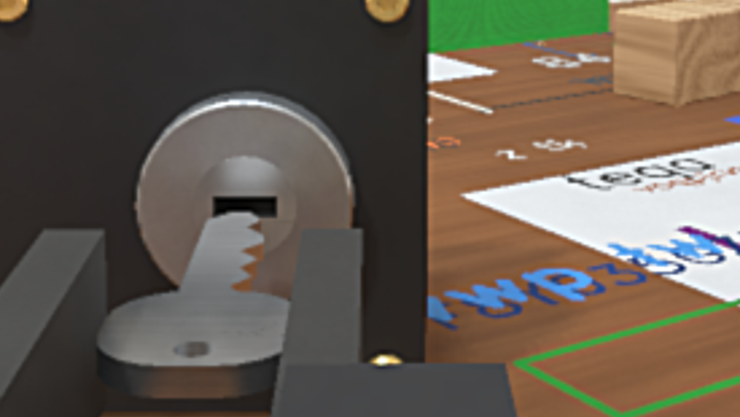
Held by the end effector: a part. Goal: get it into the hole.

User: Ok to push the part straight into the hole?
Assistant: Yes. It's lined up and straight, so guide it straight in.

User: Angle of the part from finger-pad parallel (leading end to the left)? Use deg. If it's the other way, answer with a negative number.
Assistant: -0.4

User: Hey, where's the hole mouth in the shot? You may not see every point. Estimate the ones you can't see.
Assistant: [244, 207]

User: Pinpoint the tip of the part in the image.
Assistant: [240, 221]

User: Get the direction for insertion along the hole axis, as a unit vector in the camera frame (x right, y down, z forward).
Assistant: [-0.02, -0.15, 0.99]

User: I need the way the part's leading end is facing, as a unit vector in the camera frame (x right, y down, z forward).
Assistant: [-0.02, -0.15, 0.99]

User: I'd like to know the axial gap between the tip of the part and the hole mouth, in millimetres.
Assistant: 6.5

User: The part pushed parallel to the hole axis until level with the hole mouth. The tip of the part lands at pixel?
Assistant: [245, 206]

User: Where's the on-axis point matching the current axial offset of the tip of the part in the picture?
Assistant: [240, 221]

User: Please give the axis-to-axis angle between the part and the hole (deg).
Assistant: 0.4
